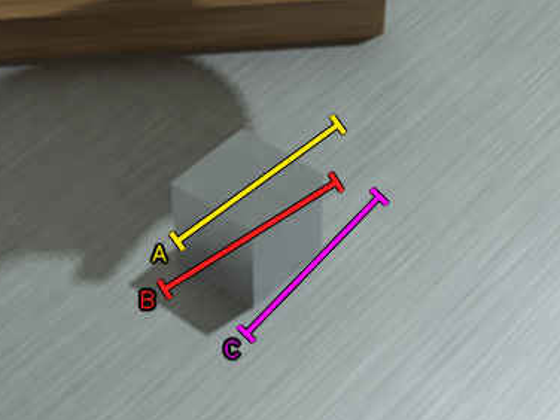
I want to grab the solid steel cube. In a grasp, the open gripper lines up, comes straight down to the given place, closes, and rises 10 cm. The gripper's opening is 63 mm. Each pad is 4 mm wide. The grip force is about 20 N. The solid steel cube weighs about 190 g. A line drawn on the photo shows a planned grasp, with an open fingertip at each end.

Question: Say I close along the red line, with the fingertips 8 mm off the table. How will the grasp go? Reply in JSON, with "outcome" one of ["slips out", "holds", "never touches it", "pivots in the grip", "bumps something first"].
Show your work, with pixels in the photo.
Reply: Open fingertips: (164, 289) and (336, 182)
Way in: clear.
The fingers overlap it by 21 mm from their tips.
Width at the pads: 29 mm
Once gripped, the pads press on it about 5° from head-on.
Weight: about 190 g
Center of mass: (248, 217), 1 mm horizontally from the middle of where it's gripped
The pads can hold that.
Answer: {"outcome": "holds"}
